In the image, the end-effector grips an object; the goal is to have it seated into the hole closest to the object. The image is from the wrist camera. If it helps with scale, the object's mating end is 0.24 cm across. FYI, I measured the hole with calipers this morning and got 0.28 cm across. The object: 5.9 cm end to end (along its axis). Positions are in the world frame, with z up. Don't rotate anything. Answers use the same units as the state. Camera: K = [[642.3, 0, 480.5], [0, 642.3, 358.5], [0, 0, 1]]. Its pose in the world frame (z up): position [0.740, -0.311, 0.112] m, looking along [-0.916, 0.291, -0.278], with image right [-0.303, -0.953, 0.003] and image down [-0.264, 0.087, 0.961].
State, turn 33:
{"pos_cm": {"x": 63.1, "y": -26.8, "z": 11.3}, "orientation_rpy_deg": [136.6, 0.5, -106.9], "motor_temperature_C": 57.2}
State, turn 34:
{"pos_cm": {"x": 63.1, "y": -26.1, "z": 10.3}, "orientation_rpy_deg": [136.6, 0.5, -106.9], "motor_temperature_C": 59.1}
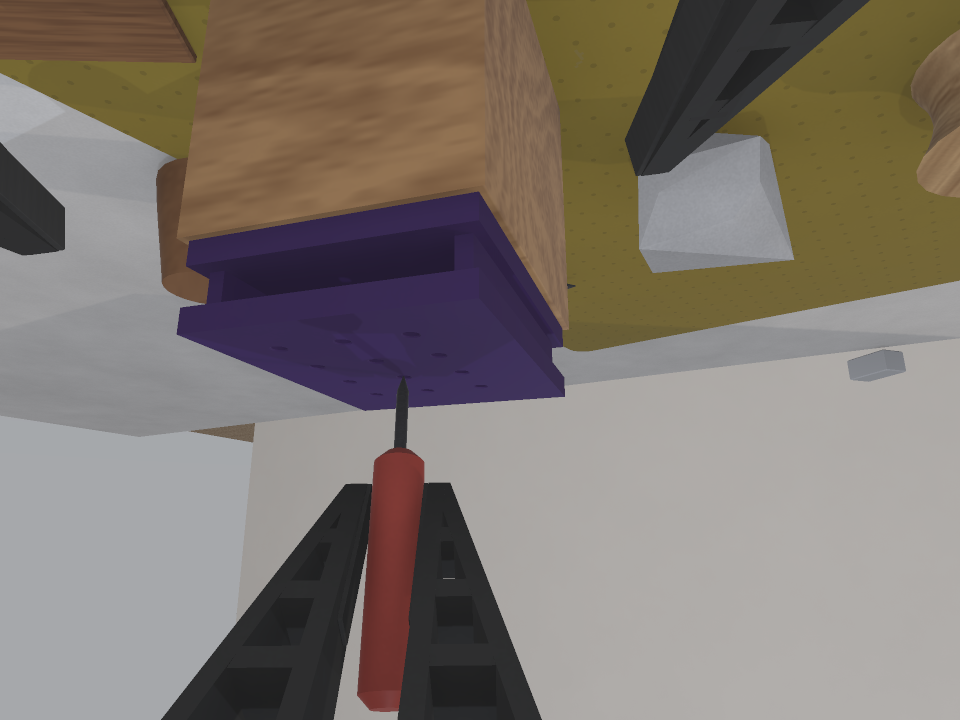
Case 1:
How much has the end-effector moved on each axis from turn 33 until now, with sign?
{"x": 0.0, "y": 0.7, "z": -1.0}
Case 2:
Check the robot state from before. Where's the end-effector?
{"x": 63.1, "y": -26.1, "z": 10.3}
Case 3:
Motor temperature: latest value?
59.1 C
